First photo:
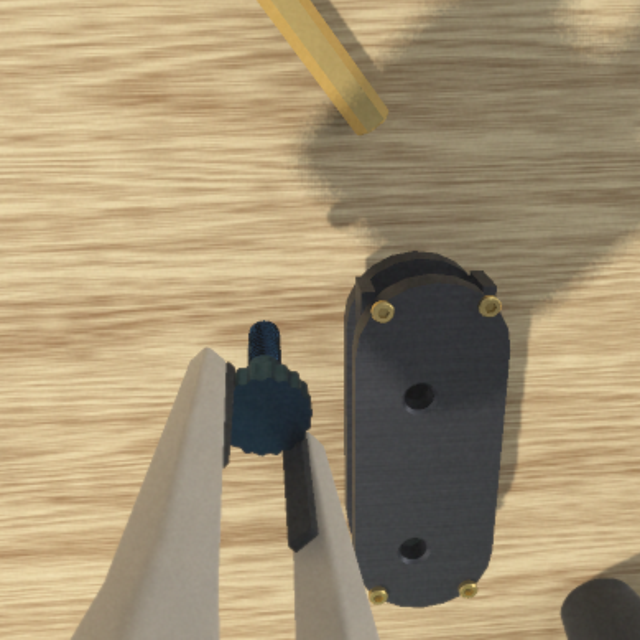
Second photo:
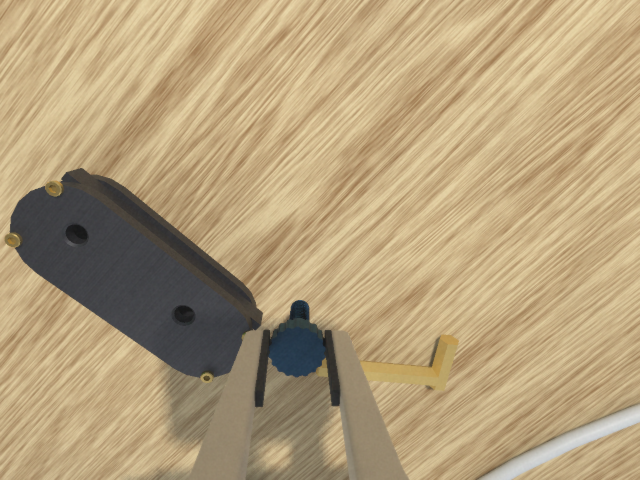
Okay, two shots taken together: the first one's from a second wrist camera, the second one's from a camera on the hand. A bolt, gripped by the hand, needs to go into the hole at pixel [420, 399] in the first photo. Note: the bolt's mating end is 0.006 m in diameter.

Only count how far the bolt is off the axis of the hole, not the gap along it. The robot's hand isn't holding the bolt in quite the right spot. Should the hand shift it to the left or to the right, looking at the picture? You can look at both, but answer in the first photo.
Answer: It should shift it to the right.
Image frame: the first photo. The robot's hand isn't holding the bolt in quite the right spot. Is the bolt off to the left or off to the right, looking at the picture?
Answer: It's off to the left.
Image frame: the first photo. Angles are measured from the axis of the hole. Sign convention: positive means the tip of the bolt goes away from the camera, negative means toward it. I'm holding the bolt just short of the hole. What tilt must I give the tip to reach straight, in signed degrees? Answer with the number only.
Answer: 3
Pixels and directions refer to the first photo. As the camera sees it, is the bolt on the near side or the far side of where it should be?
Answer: the near side
